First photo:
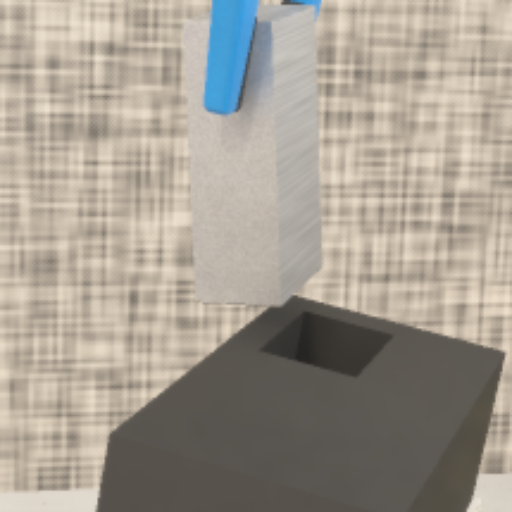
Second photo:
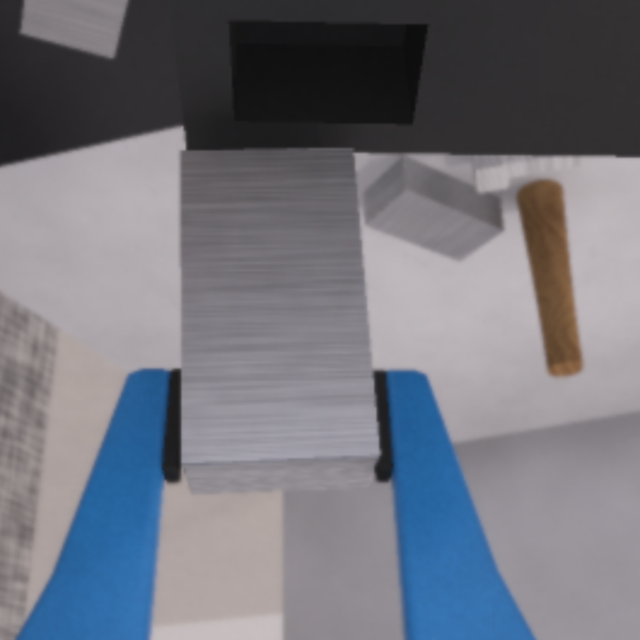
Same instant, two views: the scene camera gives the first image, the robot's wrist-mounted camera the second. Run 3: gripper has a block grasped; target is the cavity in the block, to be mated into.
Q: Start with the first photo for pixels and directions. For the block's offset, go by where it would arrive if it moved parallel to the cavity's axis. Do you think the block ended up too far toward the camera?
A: No
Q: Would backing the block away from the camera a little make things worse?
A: Yes
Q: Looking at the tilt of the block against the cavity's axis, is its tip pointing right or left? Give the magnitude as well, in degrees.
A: 12° right
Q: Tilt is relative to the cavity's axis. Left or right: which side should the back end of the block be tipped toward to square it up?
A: Right
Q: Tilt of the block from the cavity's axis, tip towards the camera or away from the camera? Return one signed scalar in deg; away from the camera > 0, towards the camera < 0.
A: 0
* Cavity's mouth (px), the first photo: (329, 342)
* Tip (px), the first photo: (261, 285)
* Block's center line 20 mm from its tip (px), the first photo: (257, 183)
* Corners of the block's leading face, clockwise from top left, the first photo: (195, 303), (242, 264), (322, 268), (281, 307)
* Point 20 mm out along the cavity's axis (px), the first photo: (350, 239)
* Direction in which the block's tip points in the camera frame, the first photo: [0.02, 0.97, 0.22]
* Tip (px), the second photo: (268, 178)
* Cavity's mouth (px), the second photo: (326, 75)
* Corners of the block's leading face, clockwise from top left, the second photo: (180, 149), (353, 146), (346, 203), (190, 207)
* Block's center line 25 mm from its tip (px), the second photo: (273, 311)
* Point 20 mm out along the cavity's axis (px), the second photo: (330, 164)
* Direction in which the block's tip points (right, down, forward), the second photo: [-0.06, -0.93, 0.36]
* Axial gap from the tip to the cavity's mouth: 4.4 mm
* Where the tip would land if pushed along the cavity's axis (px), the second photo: (268, 160)
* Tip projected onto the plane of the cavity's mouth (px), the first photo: (257, 307)
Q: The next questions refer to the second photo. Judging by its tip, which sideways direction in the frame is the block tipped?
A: Left
